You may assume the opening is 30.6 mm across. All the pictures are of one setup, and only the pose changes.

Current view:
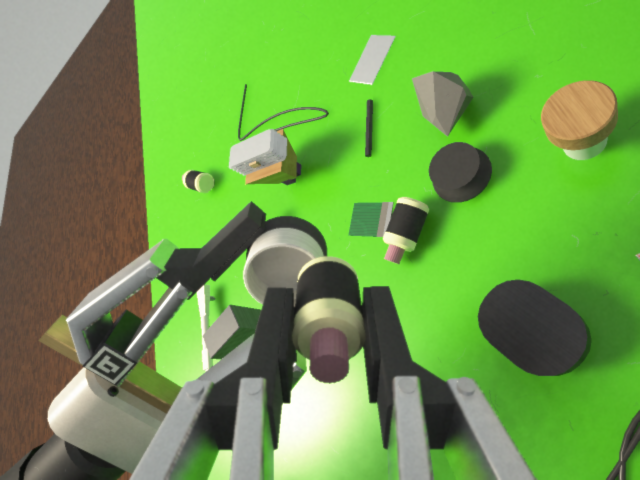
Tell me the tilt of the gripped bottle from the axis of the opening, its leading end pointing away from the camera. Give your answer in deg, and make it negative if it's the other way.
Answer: 0

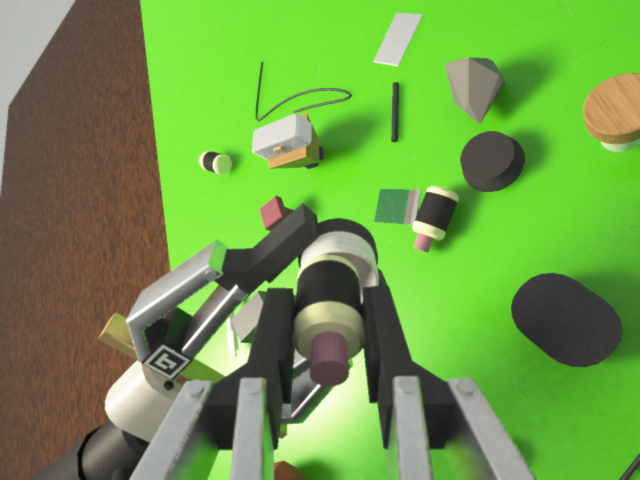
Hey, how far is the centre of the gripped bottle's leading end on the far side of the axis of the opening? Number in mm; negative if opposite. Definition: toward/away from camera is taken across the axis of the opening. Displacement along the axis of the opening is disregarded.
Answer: -5.2
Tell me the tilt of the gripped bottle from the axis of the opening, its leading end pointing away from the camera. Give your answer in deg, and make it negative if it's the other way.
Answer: 0

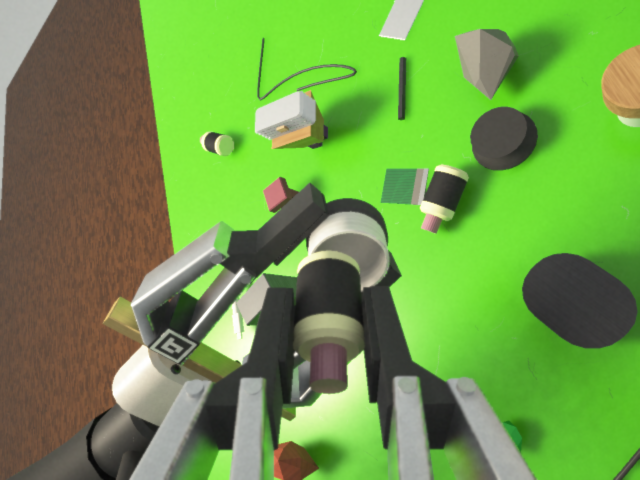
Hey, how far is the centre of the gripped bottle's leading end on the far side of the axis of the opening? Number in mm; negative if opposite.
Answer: -1.2
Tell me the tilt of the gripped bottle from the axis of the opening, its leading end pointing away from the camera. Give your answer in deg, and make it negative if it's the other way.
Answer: -12

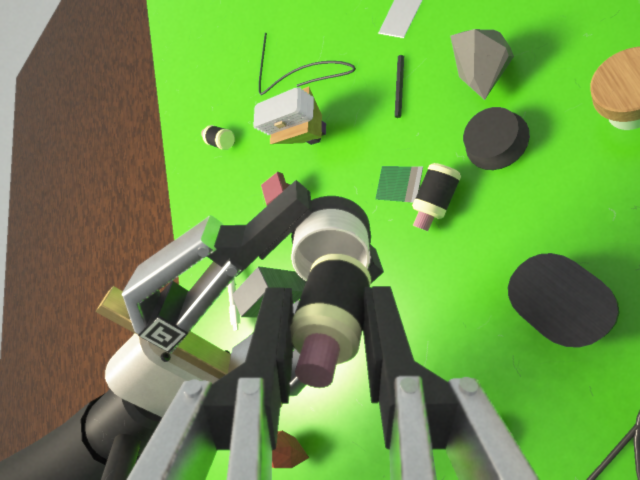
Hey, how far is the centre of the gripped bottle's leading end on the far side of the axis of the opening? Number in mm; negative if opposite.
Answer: 0.9
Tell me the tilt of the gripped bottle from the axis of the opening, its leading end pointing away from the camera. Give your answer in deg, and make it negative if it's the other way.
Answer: 0

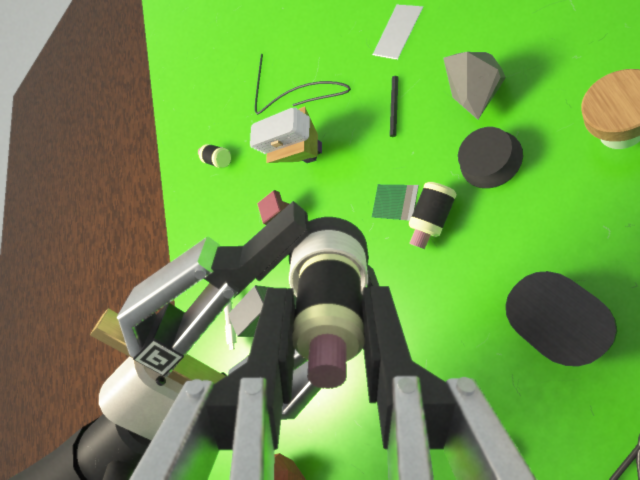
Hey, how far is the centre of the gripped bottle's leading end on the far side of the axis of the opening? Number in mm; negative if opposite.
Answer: -5.5
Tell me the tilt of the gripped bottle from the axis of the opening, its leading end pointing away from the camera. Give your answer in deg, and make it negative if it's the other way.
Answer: -2

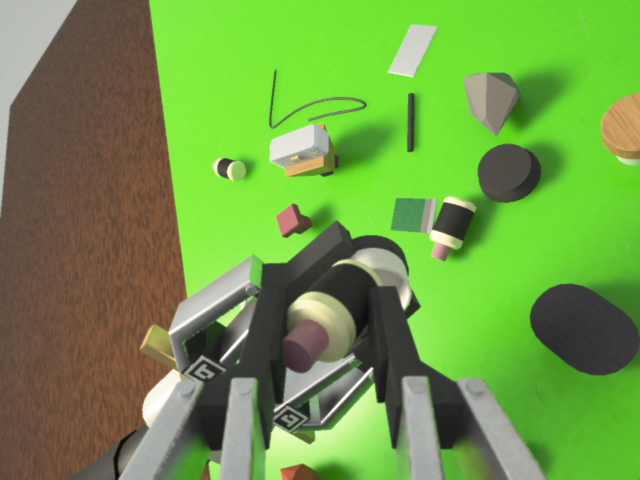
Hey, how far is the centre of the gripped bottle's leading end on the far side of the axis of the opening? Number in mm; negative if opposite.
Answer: -14.2
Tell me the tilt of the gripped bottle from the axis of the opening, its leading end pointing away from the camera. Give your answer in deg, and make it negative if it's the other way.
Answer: 13

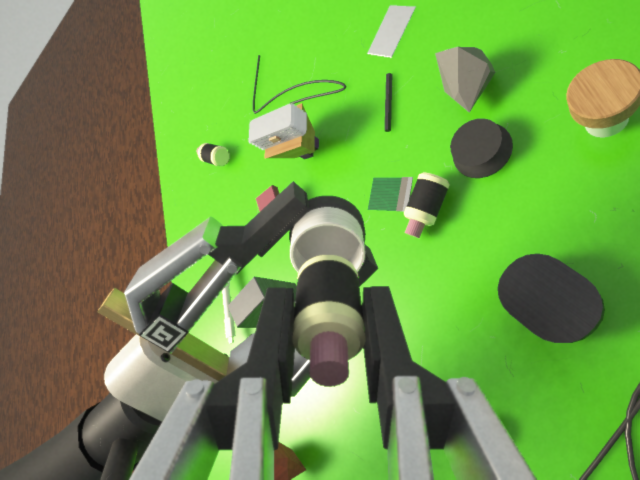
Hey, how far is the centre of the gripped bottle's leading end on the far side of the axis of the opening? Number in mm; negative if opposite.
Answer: 0.0
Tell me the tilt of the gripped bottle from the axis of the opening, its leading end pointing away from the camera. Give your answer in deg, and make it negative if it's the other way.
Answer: 0

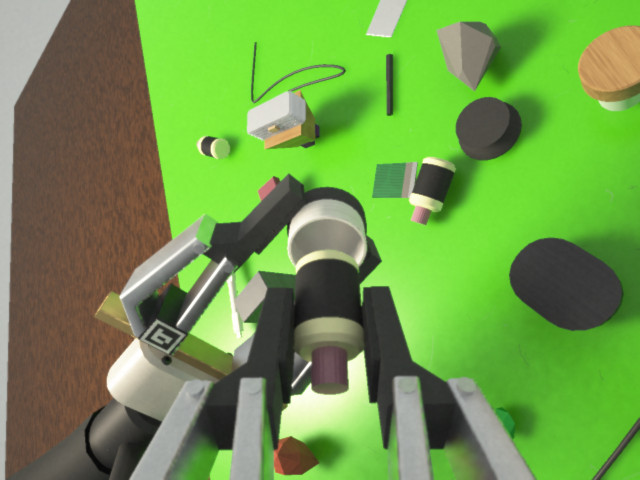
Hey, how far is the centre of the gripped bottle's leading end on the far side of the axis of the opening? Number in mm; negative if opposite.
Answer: -0.1
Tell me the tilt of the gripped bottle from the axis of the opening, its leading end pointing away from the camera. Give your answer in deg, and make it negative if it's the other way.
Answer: -17
